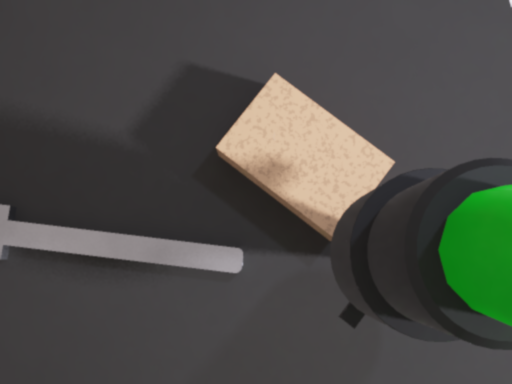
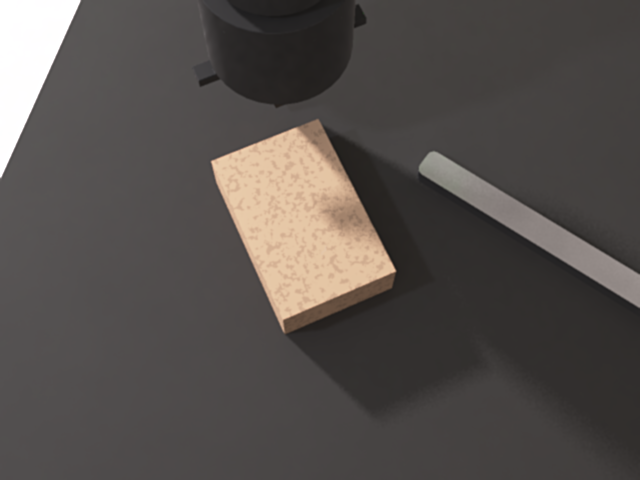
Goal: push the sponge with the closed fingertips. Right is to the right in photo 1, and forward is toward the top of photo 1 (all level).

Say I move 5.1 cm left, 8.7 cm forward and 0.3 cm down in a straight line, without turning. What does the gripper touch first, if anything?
The sponge
